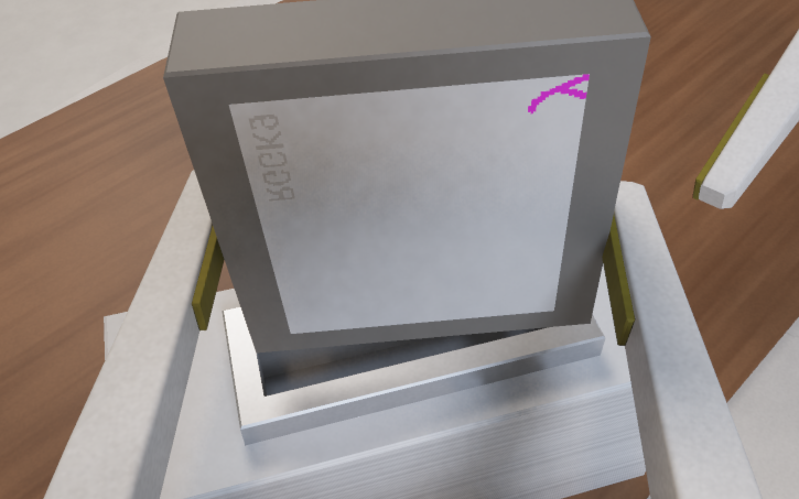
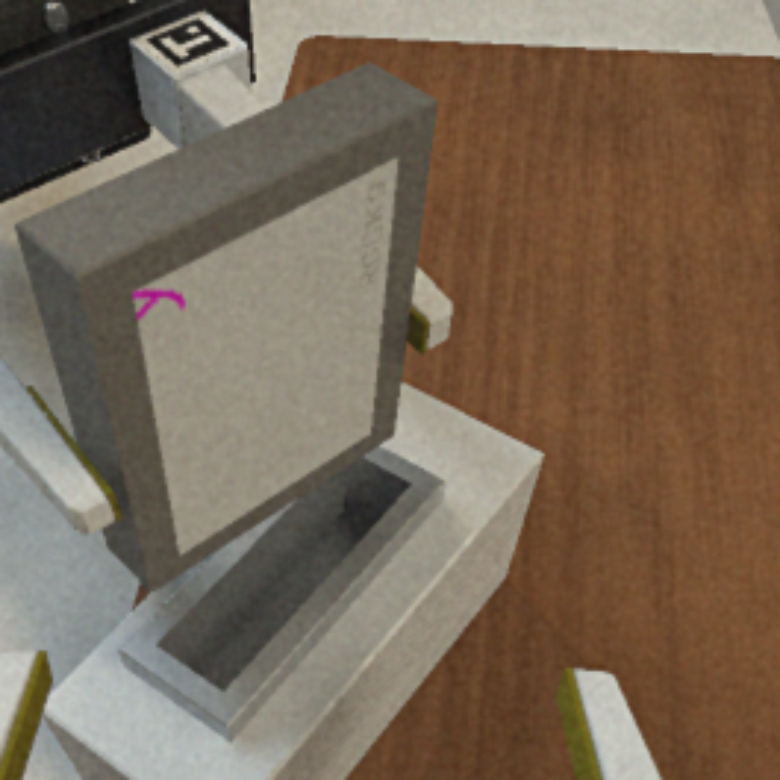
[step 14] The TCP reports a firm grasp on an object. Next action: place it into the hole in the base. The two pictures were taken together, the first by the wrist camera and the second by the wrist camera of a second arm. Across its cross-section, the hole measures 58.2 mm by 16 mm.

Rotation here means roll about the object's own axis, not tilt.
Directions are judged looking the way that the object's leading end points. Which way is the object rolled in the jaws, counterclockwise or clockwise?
Counterclockwise
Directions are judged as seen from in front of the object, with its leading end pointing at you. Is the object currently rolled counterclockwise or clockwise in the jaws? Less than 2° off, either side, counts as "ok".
Clockwise
